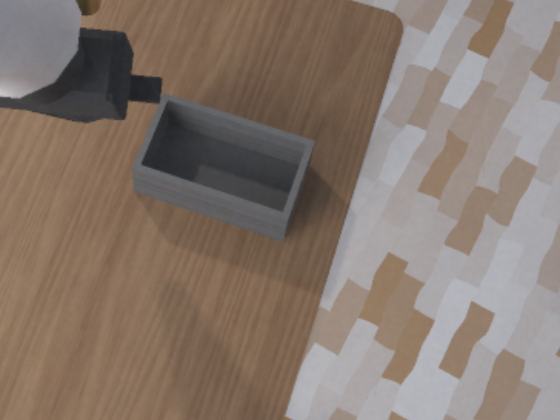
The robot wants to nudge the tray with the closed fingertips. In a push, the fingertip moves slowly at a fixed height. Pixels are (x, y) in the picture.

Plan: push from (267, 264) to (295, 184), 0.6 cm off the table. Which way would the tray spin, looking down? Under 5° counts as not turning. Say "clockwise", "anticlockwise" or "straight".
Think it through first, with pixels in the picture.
In the picture, it goes mostly up.
The center of mass is at (222, 169).
The push's line passes right of the center of mass.
Pushing up, right of the center of mass, turns it counterclockwise.
Answer: anticlockwise
